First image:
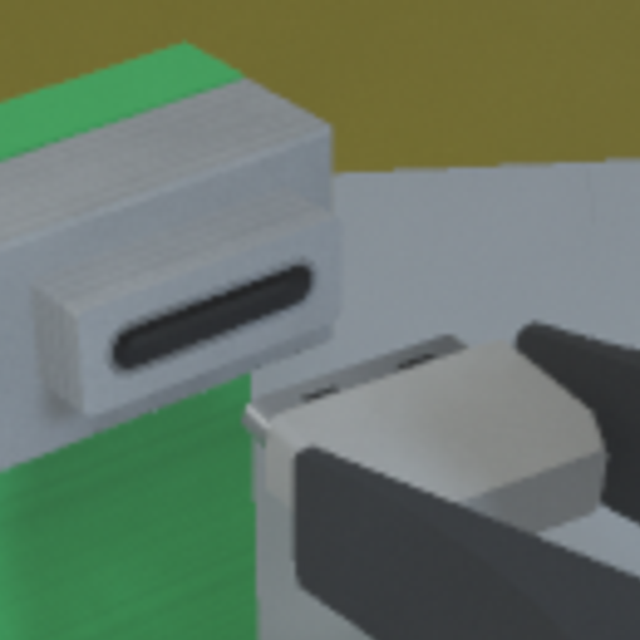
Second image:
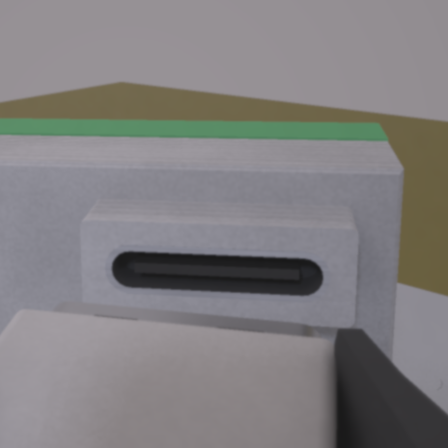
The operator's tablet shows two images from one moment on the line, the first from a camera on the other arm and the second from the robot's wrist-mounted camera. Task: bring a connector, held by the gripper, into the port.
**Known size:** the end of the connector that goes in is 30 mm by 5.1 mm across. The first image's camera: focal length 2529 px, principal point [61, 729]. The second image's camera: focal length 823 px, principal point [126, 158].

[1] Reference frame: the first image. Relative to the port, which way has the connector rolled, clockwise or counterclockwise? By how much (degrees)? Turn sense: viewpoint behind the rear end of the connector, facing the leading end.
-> 1 degree clockwise
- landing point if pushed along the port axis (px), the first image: [203, 284]
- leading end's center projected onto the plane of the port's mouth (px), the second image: [204, 239]
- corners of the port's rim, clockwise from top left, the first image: [113, 334], [310, 259], [310, 299], [115, 375]
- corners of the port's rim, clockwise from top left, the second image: [113, 250], [321, 258], [320, 296], [114, 286]
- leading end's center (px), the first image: [351, 382]

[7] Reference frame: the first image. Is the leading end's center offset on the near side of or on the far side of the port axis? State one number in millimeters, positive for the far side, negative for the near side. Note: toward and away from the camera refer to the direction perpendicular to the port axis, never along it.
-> -4.6
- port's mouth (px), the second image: [215, 273]
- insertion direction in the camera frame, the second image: [0.17, -0.24, 0.96]
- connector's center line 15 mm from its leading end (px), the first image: [425, 448]
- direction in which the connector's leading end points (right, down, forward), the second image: [0.24, -0.31, 0.92]
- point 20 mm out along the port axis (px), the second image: [203, 333]
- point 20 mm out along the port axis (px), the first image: [309, 380]
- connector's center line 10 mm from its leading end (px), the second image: [163, 383]

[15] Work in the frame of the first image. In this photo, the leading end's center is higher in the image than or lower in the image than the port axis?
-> higher

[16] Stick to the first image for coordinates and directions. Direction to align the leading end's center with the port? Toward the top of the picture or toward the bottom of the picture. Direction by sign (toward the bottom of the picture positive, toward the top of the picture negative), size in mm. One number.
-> 2.6
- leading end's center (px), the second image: [181, 331]
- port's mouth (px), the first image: [214, 316]
